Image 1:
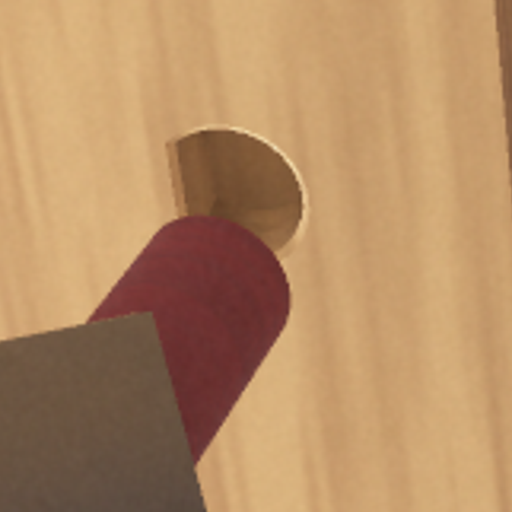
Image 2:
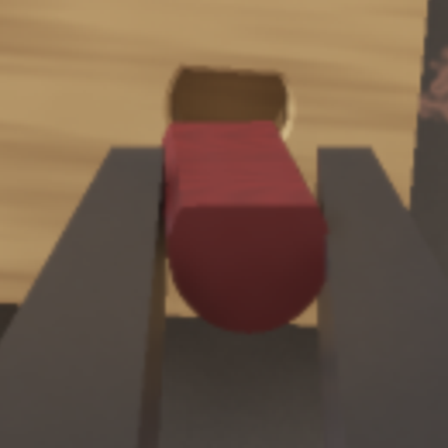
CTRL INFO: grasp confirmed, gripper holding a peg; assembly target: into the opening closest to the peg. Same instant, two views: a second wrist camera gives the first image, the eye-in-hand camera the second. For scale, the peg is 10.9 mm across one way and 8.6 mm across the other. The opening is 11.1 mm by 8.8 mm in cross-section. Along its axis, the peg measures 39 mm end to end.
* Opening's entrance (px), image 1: [225, 200]
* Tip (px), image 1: [214, 287]
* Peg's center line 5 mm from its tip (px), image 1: [188, 323]
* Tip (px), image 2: [221, 157]
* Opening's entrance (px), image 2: [229, 107]
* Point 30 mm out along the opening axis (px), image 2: [226, 204]
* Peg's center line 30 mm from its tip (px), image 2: [242, 225]
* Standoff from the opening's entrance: 11 mm
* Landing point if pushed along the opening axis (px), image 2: [223, 124]
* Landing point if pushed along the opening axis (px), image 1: [248, 205]

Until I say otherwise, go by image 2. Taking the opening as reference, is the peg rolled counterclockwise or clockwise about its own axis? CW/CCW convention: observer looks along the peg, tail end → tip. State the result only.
Counterclockwise

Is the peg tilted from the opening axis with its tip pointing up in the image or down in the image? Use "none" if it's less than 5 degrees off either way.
Down

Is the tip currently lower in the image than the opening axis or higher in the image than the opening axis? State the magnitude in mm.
Lower, 2 mm

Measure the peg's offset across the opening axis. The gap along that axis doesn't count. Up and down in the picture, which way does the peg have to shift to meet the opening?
Up

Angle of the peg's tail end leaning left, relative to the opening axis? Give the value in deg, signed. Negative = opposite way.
-3

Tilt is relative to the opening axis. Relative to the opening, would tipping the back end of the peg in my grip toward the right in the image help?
No
